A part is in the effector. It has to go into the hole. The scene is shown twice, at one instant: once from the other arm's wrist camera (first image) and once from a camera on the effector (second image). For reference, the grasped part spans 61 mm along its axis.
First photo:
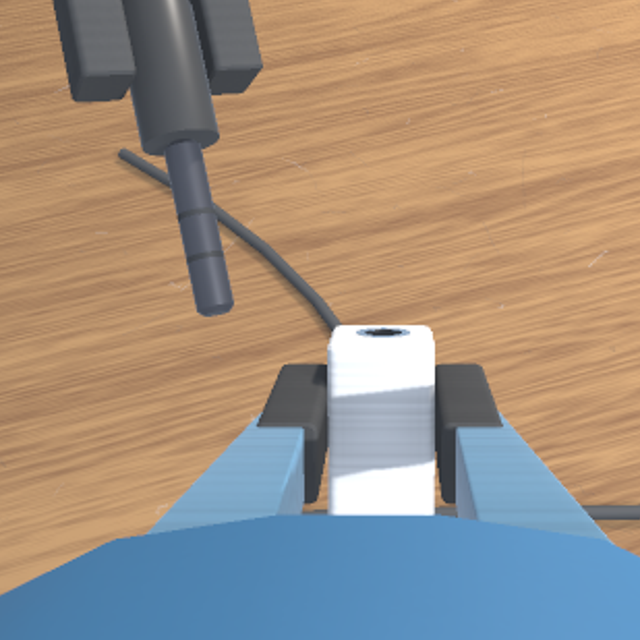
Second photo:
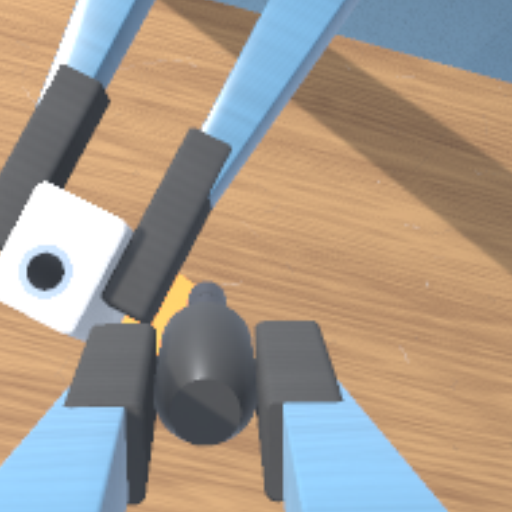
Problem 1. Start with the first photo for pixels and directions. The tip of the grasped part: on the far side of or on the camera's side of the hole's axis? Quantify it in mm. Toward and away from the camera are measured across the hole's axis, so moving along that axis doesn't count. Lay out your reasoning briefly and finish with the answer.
The first photo: tip at [216, 313], hole at [383, 332]
The second photo: tip at [207, 298], hole at [45, 271]
Let g be the gap along the axis, d the offset away from the first photo's camera, and s the offset to the right in the first photo
s ≈ -28.3 mm
In the first photo it looks 3.2 mm out along the axis: 0.98 g + 0.17 d + 0.01 s = 3.2
In the second photo it looks -9.7 mm across the axis (down is positive): 0.99 d + 0.15 s = -9.7
Solving: g = 4.5 mm, d = -5.5 mm
Answer: 5.5 mm to the camera's side

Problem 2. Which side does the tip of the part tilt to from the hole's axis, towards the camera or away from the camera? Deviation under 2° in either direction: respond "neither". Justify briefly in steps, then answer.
If it were straight, the part would be seen about 81° from end-on
It's seen about 98° from end-on
Its rear end leans 98 - 81 = 17° away from the camera, so its tip points towards the camera
Answer: Towards

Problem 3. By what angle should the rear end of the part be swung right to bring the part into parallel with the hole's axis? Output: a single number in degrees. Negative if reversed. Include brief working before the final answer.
Tip at [216, 313]
50 mm back along its center line: [158, 33]
If it were straight, that would be at [209, 4]
The difference has a component of 60.8 px left
At about 6.1 px/mm, that's 60.8 / 6.1 = 10.0 mm
Its rear end leans asin(10.0 / 50) = 12° that way, so its tip points right
Answer: +12
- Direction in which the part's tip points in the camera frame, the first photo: [0.22, 0.97, -0.12]
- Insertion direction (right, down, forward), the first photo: [0.00, 0.99, 0.14]
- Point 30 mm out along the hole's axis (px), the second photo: [2, 246]
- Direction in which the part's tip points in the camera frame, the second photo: [-0.02, -0.21, 0.98]
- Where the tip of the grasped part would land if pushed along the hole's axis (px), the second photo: [209, 301]
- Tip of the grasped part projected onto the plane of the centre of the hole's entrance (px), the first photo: [217, 341]

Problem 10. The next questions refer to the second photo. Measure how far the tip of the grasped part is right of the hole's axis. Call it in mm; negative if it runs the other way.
+28.4

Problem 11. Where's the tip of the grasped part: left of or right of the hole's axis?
Right
